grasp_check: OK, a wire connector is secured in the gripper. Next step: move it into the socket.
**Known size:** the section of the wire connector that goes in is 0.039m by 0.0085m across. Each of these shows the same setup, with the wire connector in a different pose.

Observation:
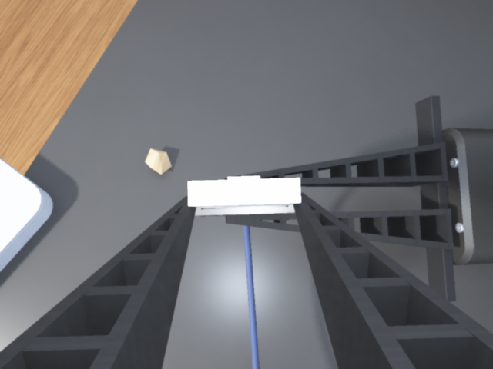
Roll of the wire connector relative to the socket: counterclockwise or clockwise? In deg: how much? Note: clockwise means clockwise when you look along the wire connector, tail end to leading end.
0°

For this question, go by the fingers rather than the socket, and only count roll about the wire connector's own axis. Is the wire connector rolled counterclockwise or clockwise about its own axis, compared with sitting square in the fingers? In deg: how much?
0°

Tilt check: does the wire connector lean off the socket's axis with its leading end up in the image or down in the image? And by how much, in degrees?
0°

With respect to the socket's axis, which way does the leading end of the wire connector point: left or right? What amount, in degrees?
0°
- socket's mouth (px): [244, 198]
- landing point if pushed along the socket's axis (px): [244, 198]
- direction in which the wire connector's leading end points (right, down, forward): [0.00, 0.10, 1.00]

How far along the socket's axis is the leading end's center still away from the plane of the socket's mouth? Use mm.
Unclear from nearly end-on: probably 2 to 20 mm. A side view would help.

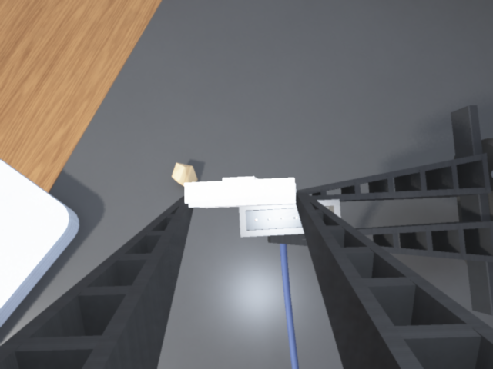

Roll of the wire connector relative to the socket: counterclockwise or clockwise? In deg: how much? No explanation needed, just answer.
1° clockwise

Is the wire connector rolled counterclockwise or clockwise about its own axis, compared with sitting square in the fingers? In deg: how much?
0°

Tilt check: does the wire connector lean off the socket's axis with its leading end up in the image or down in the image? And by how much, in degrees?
1° up

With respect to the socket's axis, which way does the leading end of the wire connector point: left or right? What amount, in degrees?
10° right
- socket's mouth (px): [290, 218]
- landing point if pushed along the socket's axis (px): [250, 197]
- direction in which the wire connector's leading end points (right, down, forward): [0.17, 0.08, 0.98]

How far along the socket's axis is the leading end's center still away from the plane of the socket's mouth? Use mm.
Unclear from nearly end-on: probably 0 to 18 mm. A side view would help.

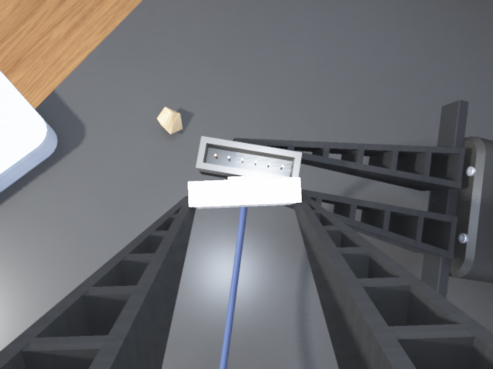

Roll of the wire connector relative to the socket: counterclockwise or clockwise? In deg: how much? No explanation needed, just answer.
12° counterclockwise

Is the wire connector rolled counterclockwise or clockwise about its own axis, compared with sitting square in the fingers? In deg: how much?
1° counterclockwise

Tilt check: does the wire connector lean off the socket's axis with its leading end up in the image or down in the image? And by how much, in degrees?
0°

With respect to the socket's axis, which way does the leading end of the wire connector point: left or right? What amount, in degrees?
1° left
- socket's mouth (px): [249, 160]
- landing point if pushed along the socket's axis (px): [243, 197]
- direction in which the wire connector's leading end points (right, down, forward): [-0.02, 0.10, 0.99]

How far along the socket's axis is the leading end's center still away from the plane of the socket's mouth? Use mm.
Unclear from nearly end-on: probably 0 to 12 mm. A side view would help.

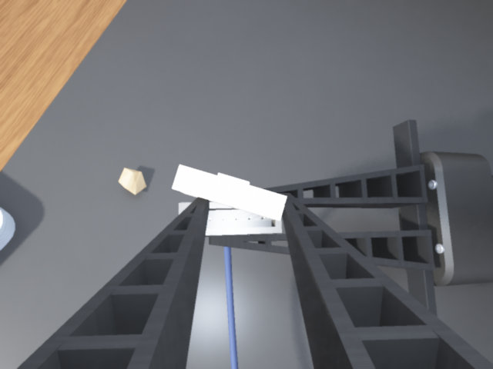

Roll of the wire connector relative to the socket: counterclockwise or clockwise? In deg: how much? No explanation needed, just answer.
18° clockwise

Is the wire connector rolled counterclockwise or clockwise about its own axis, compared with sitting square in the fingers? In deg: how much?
18° clockwise

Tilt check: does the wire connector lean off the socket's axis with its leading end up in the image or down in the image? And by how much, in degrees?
4° up

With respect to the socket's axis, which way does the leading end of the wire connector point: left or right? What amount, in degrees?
5° right
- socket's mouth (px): [230, 217]
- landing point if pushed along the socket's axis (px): [231, 198]
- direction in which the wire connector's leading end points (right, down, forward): [0.00, 0.10, 1.00]

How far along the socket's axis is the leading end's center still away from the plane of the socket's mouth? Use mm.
Unclear from nearly end-on: probably 0 to 15 mm. A side view would help.

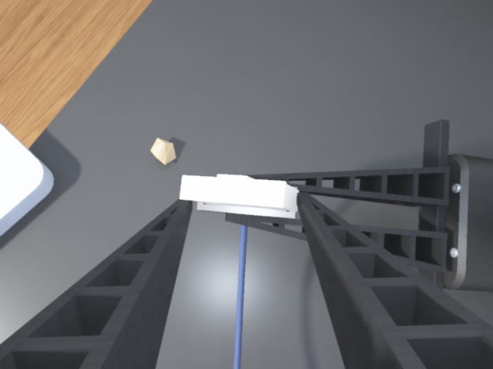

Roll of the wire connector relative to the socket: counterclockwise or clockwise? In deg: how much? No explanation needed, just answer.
1° clockwise

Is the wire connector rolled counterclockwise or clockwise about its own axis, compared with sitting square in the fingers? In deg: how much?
8° clockwise

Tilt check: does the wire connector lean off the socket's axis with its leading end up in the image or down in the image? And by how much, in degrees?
2° down

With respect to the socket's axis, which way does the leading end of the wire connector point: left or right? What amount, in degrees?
21° right
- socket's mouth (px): [247, 198]
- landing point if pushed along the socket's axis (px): [252, 199]
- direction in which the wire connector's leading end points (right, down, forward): [0.34, 0.13, 0.93]

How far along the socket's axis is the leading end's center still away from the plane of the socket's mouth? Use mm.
Unclear from nearly end-on: probably 4 to 23 mm. A side view would help.

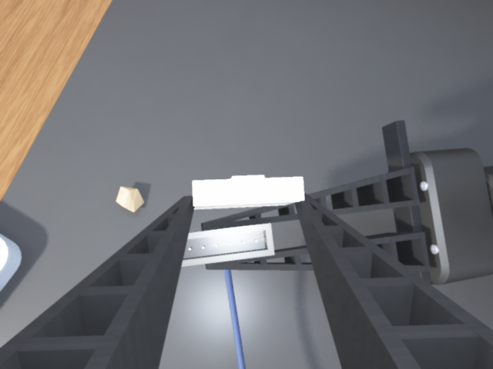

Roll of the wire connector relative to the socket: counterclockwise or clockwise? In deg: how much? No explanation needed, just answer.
4° clockwise

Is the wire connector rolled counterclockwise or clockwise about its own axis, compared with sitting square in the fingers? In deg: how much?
1° counterclockwise

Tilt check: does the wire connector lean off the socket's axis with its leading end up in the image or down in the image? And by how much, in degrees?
1° down

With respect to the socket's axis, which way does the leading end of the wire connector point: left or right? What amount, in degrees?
5° left
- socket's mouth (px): [223, 245]
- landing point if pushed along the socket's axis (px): [238, 198]
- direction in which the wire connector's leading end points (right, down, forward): [-0.15, 0.12, 0.98]

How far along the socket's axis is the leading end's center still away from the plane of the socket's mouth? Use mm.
Unclear from nearly end-on: probably 2 to 21 mm. A side view would help.

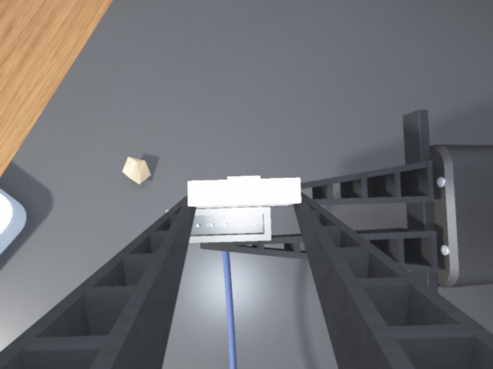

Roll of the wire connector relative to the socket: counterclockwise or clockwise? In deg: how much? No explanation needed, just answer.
0°

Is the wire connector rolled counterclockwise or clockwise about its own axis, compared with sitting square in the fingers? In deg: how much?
0°

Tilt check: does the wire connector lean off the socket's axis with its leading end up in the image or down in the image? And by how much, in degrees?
2° down

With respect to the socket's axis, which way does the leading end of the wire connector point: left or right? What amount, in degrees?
1° right
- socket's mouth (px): [218, 225]
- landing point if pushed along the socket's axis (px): [244, 196]
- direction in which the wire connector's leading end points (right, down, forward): [0.00, 0.10, 1.00]

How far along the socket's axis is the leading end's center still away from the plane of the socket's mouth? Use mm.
Unclear from nearly end-on: probably 0 to 11 mm. A side view would help.
